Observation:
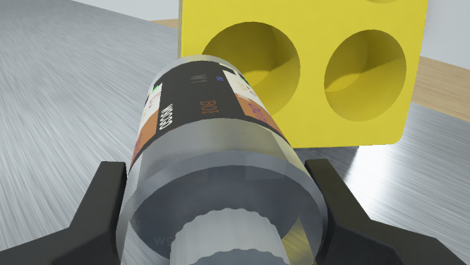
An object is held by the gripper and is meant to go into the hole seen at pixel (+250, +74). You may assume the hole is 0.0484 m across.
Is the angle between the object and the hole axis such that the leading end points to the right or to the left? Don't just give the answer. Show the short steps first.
Leading end at (199, 105)
50 mm back along its center line: (209, 159)
If it were straight, that would be at (206, 166)
The difference has a component of 5.0 px to the right
At about 3.18 px/mm, that's 5.0 / 3.18 = 1.6 mm
Its rear end leans asin(1.6 / 50) = 2° that way, so its leading end points to the left
=> left

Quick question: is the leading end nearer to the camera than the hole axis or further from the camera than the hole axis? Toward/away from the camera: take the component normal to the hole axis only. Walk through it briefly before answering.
Leading end at (199, 105), hole at (250, 74)
Gap along the axis ≈ 8.6 mm
Pushed straight in, it lands at (198, 98)
Its miss has a component of 6.9 px further from the camera
Scale that way ≈ 2.05 px/mm
Offset = 6.9 / 2.05 = 3.4 mm
=> further

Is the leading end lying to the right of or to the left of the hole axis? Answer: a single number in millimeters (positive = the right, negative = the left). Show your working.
Leading end at (199, 105), hole at (250, 74)
Gap along the axis ≈ 8.6 mm
Pushed straight in, it lands at (198, 98)
Its miss has a component of 56.9 px to the left
Scale that way ≈ 2.18 px/mm
Offset = 56.9 / 2.18 = 26.1 mm
=> -26.1

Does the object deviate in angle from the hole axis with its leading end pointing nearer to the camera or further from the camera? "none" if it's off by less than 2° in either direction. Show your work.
If it were straight, the object would be seen about 23° from end-on
It's seen about 20° from end-on
Its rear end leans 23 - 20 = 3° nearer to the camera, so its leading end points further from the camera
=> further

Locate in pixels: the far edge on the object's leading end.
(214, 146)

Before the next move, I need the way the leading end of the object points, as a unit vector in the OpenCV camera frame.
[-0.04, -0.25, 0.97]

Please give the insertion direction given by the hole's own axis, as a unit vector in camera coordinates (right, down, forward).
[-0.02, -0.30, 0.95]

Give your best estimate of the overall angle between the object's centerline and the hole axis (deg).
3°
